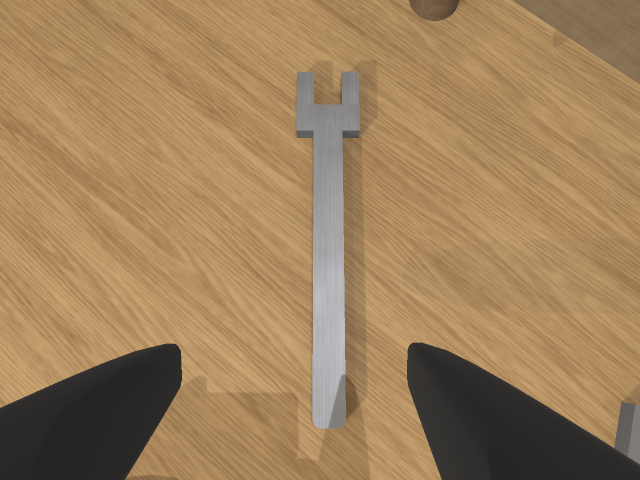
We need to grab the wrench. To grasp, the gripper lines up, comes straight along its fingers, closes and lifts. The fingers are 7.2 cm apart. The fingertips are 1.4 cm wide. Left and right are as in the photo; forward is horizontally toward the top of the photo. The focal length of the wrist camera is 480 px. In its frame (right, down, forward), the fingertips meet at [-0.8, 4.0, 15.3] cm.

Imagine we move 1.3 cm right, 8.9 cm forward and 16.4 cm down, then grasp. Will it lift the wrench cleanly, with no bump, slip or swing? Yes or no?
Yes
